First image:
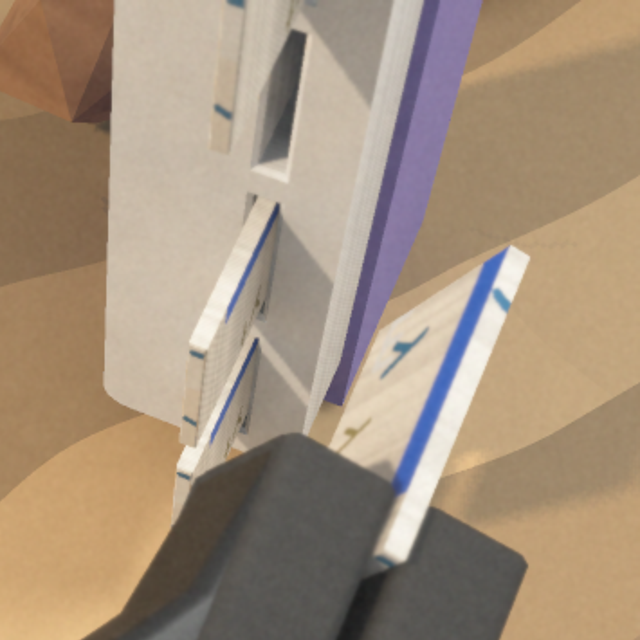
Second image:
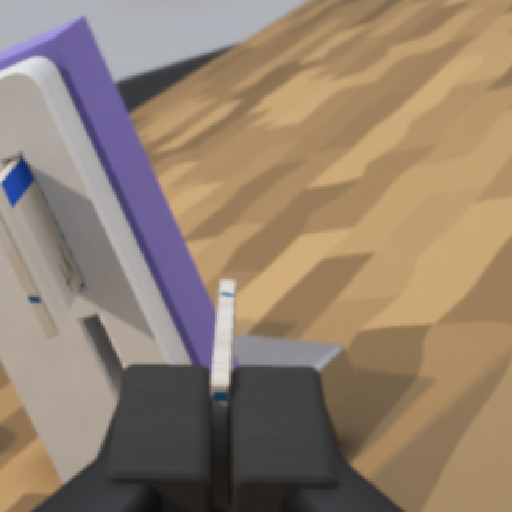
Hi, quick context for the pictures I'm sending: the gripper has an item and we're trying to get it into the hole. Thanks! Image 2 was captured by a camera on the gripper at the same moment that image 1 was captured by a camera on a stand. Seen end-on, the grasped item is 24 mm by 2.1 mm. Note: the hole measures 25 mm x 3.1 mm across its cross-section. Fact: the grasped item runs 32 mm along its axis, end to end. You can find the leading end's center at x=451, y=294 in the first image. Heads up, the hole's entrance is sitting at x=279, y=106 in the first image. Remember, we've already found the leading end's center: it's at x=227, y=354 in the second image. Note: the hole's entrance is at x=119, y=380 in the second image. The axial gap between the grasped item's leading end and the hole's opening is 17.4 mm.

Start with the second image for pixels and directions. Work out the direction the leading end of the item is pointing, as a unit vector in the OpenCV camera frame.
[0.12, -0.29, 0.95]
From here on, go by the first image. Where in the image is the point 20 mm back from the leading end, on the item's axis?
x=375, y=472
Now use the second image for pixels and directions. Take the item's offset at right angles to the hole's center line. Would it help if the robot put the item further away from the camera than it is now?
Yes
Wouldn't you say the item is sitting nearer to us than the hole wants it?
Yes
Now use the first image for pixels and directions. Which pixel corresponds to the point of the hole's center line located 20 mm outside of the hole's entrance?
x=204, y=263
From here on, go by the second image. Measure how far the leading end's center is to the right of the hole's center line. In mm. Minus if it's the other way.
16.4
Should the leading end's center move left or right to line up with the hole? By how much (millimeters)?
left, 16.4 mm
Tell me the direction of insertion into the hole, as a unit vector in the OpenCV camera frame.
[0.12, -0.29, 0.95]
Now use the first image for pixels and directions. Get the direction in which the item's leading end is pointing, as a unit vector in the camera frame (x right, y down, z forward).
[0.43, -0.82, 0.37]
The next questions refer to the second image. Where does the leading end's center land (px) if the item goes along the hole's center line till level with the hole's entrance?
x=230, y=307
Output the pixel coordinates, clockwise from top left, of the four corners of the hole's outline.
x=81, y=321, x=97, y=315, x=155, y=437, x=139, y=442
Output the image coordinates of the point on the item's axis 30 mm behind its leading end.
x=220, y=465
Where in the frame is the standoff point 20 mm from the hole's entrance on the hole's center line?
x=101, y=441
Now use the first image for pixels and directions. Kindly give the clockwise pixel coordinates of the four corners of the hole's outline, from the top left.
x=275, y=27, x=305, y=37, x=283, y=178, x=255, y=168
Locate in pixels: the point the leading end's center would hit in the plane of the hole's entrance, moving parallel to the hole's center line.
x=513, y=149
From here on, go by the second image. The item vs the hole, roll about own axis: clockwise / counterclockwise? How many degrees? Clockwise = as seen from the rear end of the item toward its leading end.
clockwise, 22°
